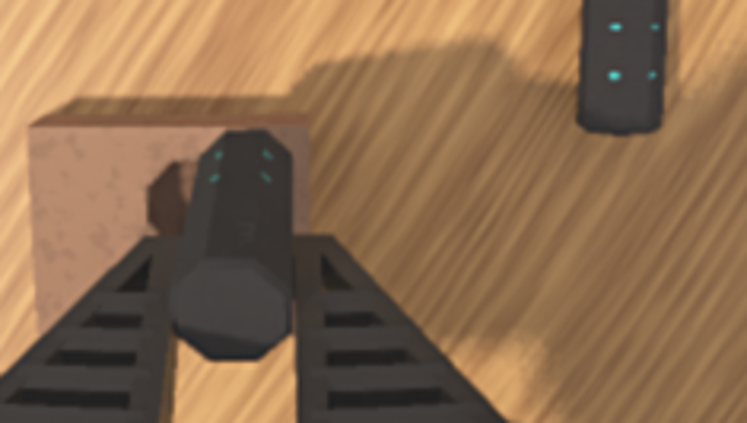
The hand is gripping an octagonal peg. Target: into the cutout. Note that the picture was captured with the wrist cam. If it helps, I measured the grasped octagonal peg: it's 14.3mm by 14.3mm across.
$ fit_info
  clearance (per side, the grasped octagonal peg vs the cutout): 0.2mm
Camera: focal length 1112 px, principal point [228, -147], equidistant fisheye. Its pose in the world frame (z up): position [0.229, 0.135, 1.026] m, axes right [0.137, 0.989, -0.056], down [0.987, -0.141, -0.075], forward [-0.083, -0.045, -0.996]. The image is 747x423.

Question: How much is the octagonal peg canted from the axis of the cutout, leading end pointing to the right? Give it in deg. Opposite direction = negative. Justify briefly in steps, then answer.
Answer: Leading end at [247, 169]
30 mm back along its center line: [237, 257]
If it were straight, that would be at [237, 217]
The difference has a component of 0.3 px to the left
At about 7.8 px/mm, that's 0.3 / 7.8 = 0.0 mm
Its rear end leans asin(0.0 / 30) = 0° that way
Answer: 0

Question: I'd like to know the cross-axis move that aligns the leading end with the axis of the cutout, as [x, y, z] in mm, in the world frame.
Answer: [7.1, -10.6, 0.0]

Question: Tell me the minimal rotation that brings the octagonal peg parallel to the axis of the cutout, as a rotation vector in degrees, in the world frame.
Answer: [-2, -11, 0]

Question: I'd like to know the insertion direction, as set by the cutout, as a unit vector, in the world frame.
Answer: [0.00, 0.00, -1.00]

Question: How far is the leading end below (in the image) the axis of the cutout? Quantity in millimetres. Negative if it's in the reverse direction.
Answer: -8.5

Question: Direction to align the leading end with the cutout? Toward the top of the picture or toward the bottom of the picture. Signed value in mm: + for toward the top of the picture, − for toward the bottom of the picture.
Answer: -8.5

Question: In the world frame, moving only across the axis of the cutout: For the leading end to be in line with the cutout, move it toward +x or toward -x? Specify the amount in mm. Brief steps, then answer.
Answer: Move to the right ≈ -9.5 mm, along [0.14, 0.99, 0.00]
Move toward the bottom of the picture ≈ 8.5 mm, along [0.99, -0.14, 0.00]
x: -9.5 × 0.14 + 8.5 × 0.99 = 7.1 mm
Answer: 7.1 mm +x

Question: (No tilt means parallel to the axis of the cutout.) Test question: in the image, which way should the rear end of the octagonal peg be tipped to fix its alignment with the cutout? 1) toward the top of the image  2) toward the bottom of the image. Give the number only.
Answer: 1

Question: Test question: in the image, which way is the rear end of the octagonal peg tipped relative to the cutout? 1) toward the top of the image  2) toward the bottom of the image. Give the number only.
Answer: 2

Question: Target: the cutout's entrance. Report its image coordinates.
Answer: [191, 205]

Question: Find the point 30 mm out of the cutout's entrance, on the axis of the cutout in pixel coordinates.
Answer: [172, 255]

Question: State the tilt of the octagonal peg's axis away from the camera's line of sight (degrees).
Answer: 23

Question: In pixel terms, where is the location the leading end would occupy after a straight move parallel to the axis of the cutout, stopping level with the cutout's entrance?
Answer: [249, 156]

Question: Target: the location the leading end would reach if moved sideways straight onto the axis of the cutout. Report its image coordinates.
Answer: [185, 221]
